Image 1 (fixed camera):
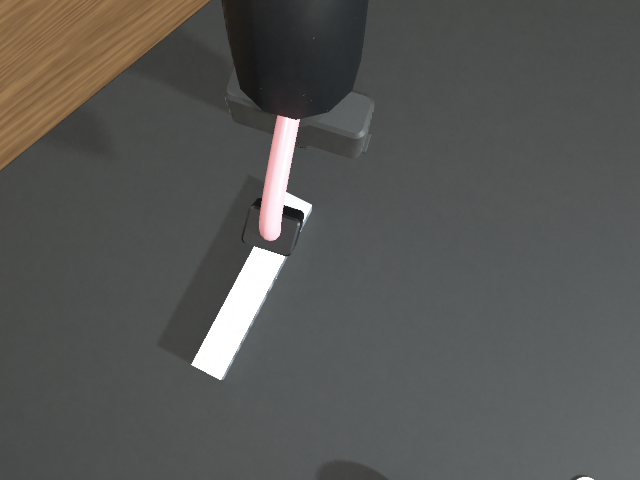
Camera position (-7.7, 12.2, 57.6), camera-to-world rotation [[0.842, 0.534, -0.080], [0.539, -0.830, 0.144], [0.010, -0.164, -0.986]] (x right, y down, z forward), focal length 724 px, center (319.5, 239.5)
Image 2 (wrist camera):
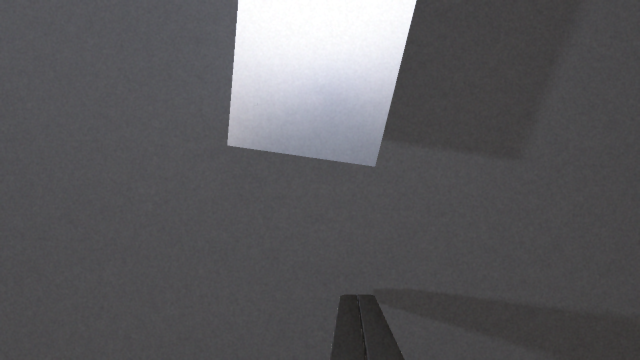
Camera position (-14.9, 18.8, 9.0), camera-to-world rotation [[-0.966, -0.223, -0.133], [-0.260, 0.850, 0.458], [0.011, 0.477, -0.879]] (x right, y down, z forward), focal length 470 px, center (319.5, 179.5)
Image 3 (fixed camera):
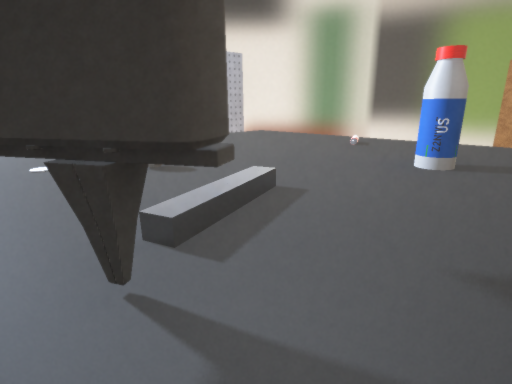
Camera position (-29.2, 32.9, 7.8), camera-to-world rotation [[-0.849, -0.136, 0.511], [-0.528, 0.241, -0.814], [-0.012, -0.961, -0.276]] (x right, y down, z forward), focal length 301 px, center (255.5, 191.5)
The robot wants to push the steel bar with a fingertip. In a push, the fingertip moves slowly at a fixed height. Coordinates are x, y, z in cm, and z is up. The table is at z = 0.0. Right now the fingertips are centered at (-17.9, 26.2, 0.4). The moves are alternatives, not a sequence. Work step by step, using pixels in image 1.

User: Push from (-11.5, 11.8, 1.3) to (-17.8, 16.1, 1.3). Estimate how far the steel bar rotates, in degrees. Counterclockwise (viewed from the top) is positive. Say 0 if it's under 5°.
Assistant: Center of mass: (253, 284)
Path: (269, 338) to (232, 248)
Looking along the push, its line passes 0.5 cm left of the center of mass.
Pushing on the left turns it clockwise.
Answer: -22

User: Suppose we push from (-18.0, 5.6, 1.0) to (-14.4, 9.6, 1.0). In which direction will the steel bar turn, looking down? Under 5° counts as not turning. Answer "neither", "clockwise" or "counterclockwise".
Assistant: Center of mass: (253, 284)
Path: (154, 359) to (222, 341)
Looking along the push, its line passes 3.7 cm right of the center of mass.
Pushing on the right turns it counterclockwise.
Answer: counterclockwise

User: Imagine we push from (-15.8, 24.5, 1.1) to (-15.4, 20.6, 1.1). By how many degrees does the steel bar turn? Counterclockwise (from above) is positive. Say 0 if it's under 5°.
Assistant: Center of mass: (253, 284)
Path: (310, 174) to (288, 216)
The line of the push goes through the center of mass.
That leaves almost no lever to turn it.
Answer: 0

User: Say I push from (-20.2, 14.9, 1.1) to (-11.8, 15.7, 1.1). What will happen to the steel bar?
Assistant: Center of mass: (253, 284)
Path: (198, 244) to (293, 292)
Looking along the push, its line passes 0.8 cm left of the center of mass.
Pushing on the left turns it clockwise.
Answer: It slides, and turns clockwise by about 35° (seen from above).

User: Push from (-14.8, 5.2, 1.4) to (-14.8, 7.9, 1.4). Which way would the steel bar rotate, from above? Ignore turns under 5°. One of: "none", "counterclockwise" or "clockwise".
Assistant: Center of mass: (253, 284)
Path: (184, 387) to (204, 357)
Looking along the push, its line passes 0.1 cm left of the center of mass.
That leaves almost no lever to turn it.
Answer: none
